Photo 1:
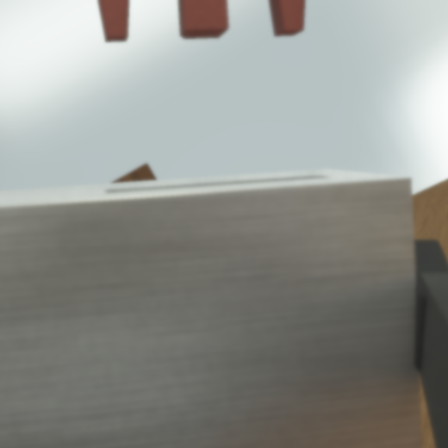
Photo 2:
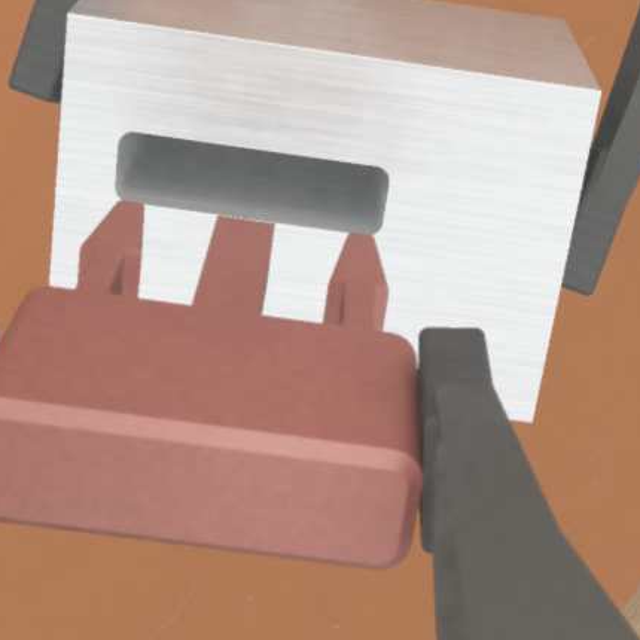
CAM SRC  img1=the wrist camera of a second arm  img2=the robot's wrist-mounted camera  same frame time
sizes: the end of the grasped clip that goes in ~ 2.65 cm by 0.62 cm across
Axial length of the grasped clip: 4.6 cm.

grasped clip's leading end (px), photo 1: (204, 36)
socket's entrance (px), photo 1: (218, 183)
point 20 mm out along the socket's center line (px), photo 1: (207, 19)
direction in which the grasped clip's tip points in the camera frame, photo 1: [0.06, 0.99, 0.12]
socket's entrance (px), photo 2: (251, 184)
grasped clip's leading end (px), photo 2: (242, 249)
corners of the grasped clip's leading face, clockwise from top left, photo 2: (116, 199), (376, 235), (366, 298), (110, 262)
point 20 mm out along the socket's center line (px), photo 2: (236, 252)
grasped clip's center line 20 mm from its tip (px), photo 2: (223, 335)
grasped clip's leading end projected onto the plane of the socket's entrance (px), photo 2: (256, 188)
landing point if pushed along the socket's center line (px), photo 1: (213, 183)
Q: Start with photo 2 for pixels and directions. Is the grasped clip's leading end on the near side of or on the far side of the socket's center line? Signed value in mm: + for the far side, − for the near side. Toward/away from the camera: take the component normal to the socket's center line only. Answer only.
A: 0
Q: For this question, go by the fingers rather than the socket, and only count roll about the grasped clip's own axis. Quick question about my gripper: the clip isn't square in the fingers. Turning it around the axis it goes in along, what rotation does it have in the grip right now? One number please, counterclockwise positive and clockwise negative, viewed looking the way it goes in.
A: -8°
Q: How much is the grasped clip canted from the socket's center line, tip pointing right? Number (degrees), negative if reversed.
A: 0
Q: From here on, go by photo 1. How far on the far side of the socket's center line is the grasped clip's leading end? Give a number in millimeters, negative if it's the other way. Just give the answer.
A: 0
